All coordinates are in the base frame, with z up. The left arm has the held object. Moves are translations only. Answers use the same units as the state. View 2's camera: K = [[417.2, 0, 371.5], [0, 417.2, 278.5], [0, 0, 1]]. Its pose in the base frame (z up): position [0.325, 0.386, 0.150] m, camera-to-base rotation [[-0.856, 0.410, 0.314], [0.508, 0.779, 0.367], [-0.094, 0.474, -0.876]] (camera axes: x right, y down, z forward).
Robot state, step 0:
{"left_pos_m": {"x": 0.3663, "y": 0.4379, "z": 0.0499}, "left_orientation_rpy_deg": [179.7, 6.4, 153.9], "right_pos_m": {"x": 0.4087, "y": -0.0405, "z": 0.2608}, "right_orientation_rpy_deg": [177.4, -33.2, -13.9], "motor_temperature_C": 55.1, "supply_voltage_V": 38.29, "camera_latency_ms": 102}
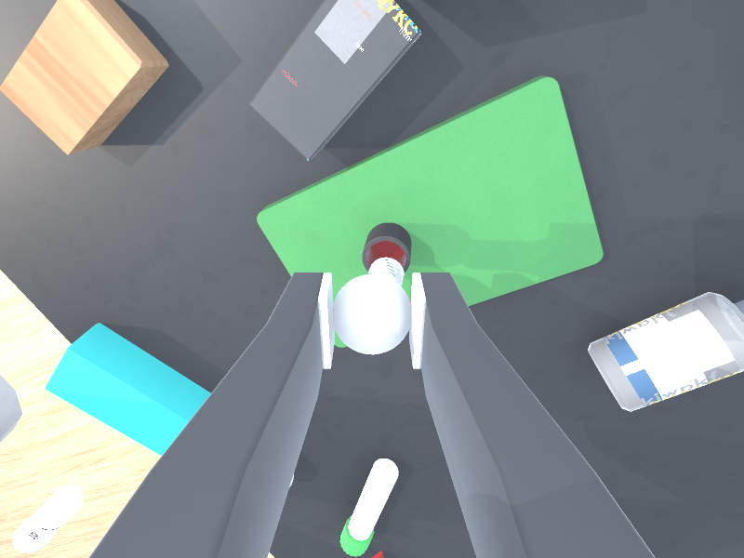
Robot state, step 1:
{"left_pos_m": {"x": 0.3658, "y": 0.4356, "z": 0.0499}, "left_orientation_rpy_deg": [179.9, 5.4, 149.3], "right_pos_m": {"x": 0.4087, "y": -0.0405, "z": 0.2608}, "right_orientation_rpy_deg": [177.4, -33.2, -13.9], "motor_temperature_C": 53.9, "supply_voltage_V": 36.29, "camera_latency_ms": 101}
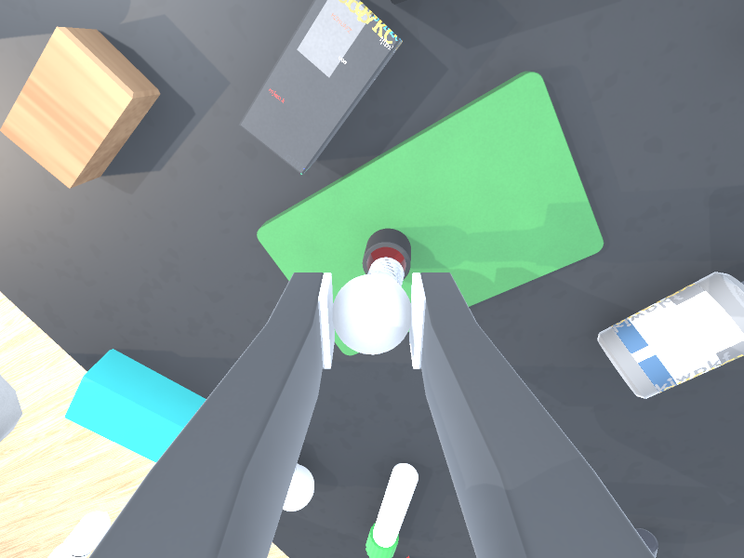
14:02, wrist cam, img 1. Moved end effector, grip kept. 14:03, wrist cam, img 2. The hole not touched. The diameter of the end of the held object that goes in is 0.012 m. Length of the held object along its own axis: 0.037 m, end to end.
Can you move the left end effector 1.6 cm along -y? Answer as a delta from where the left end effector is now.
{"x": 0.0000, "y": -0.0160, "z": 0.0000}
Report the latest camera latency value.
101 ms
